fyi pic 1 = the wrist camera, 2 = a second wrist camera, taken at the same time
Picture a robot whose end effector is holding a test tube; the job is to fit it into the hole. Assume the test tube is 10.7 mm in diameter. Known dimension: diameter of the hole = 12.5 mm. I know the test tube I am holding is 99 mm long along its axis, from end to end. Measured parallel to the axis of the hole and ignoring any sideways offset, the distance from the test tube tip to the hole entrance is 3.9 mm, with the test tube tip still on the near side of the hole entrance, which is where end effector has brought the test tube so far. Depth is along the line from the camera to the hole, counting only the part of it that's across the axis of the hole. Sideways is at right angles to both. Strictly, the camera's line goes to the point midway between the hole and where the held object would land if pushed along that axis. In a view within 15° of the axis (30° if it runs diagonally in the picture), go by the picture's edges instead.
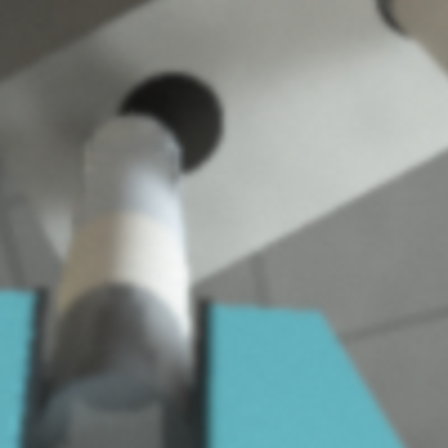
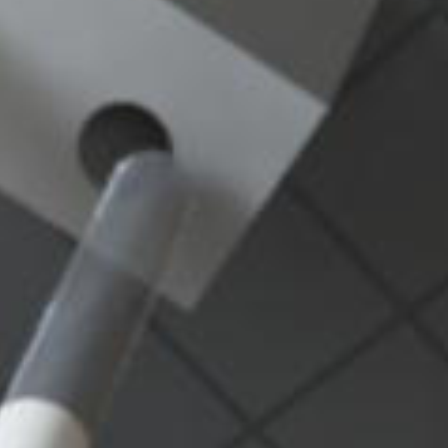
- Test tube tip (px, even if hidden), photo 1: x=131, y=161
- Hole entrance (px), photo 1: x=170, y=125
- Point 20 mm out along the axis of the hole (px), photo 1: x=200, y=182
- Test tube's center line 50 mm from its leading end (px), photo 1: x=124, y=272
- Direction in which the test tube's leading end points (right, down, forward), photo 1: [-0.01, -0.30, 0.95]
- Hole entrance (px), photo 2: x=124, y=151
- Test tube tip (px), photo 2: x=156, y=185
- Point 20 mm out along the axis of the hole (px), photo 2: x=82, y=211
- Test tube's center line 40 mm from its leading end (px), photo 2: x=65, y=385
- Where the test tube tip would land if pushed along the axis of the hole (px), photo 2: x=163, y=174
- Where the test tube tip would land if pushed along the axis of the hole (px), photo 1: x=126, y=150
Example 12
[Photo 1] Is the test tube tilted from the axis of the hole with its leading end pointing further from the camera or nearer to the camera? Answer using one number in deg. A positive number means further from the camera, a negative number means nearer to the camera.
+10
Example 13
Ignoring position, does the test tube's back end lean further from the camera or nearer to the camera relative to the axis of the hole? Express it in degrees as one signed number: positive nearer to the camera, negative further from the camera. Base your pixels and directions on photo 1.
+10
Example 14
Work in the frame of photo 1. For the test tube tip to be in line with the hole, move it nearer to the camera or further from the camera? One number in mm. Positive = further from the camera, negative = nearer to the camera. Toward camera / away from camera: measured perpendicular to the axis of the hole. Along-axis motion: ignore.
-0.4
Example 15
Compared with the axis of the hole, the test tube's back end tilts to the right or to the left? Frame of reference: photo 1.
Left
